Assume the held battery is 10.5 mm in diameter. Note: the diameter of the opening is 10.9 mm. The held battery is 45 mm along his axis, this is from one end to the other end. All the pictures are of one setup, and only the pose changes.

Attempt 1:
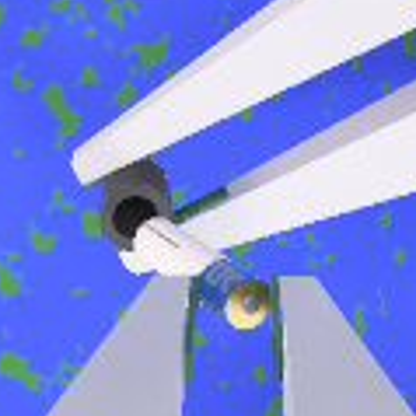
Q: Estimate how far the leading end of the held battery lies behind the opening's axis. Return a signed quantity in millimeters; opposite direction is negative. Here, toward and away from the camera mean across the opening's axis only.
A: 1.0
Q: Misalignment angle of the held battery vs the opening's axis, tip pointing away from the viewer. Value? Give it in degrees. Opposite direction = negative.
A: 2.9
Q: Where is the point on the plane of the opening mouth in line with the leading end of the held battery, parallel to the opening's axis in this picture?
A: (154, 221)

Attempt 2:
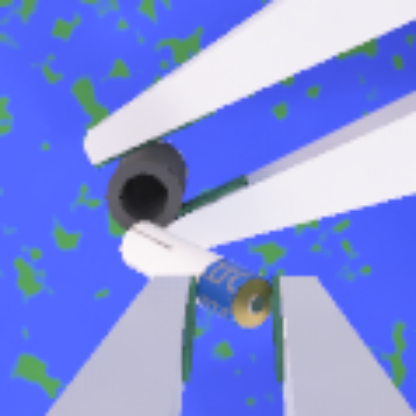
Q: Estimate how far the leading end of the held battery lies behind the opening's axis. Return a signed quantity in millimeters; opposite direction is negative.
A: 9.7
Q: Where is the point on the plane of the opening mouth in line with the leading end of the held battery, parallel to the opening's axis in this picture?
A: (142, 241)

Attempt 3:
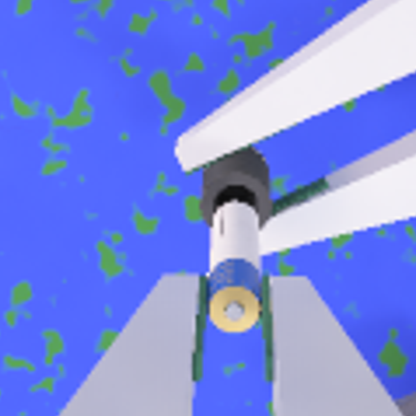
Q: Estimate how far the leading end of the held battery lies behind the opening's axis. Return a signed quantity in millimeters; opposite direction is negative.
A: 0.0
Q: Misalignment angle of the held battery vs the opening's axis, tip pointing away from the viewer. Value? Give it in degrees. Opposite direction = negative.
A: 0.0
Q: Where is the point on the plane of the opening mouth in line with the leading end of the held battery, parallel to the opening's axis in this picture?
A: (236, 206)

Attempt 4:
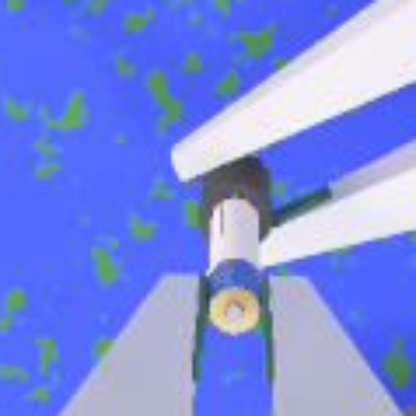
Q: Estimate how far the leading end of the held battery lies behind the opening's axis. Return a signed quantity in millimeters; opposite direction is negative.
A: -0.1
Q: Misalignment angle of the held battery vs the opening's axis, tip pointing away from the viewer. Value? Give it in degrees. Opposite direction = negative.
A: 0.2
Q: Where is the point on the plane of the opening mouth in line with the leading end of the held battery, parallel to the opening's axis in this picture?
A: (235, 218)

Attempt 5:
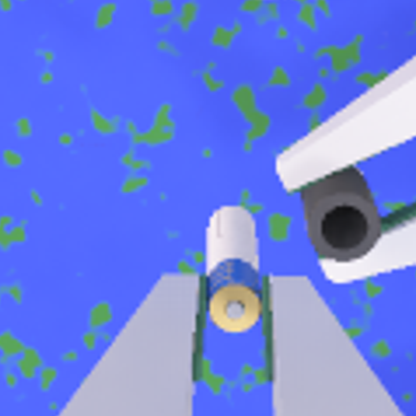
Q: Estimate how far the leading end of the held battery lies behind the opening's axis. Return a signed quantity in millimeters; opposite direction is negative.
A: -4.1
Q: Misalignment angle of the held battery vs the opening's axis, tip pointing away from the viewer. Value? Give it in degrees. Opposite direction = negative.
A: 1.1
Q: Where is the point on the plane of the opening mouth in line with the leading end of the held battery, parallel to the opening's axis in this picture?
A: (231, 225)

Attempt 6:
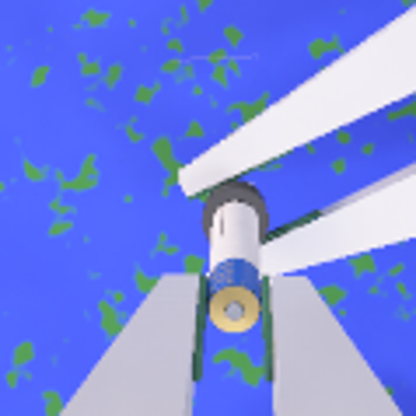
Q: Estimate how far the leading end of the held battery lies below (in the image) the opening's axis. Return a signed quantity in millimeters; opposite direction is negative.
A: -3.1
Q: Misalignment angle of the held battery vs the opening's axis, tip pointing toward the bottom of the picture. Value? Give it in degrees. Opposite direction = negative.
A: -13.9
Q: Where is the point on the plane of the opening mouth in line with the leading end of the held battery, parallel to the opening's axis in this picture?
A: (235, 208)

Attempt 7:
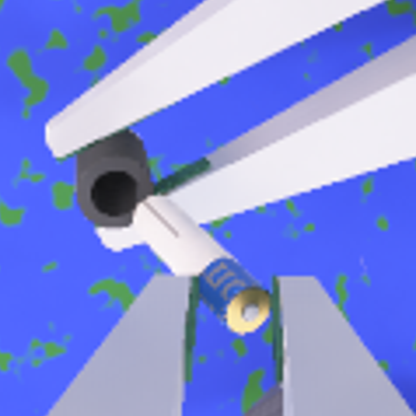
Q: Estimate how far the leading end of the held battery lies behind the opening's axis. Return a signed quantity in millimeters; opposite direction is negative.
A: 6.2
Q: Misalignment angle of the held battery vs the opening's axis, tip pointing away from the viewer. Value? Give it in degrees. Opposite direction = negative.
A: -6.3
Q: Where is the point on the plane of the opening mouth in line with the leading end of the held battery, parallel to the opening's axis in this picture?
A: (153, 213)

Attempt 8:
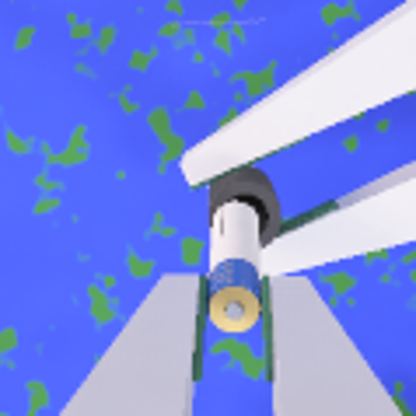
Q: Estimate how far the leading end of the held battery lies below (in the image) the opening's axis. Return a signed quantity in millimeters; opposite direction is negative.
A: 1.0
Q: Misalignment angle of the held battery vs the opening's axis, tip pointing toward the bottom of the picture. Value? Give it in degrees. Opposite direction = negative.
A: -9.3
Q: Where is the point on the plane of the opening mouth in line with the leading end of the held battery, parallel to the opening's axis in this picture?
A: (235, 221)
